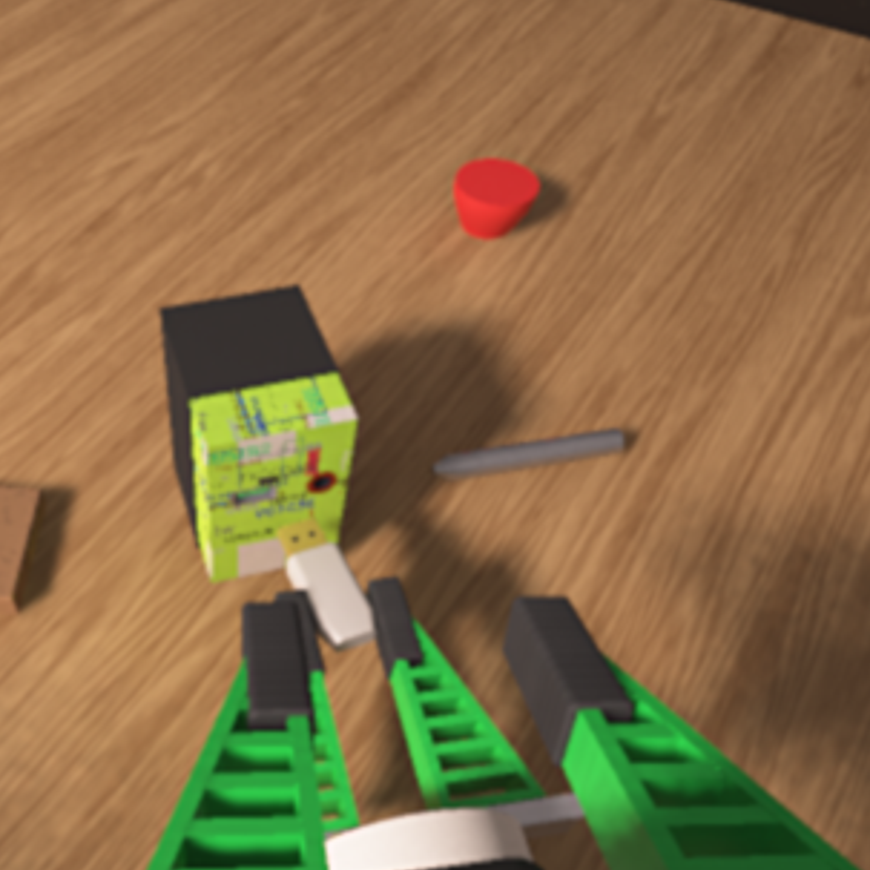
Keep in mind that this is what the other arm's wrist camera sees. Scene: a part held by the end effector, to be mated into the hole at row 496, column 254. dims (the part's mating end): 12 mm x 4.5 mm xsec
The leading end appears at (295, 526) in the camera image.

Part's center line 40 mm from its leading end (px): (351, 633)
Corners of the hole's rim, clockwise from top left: (233, 494), (275, 486), (274, 497), (233, 506)
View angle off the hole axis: 52°
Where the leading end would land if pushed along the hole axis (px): (287, 505)

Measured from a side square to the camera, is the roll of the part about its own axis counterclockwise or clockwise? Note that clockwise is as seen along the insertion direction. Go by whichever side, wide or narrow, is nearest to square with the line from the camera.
Clockwise

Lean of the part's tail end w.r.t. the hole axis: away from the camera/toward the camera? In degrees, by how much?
Away, 2°

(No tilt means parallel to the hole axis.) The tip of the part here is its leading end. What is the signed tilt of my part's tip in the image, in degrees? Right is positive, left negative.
-6°

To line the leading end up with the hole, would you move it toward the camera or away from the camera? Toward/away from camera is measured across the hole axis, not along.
Toward

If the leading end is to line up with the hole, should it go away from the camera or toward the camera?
Toward
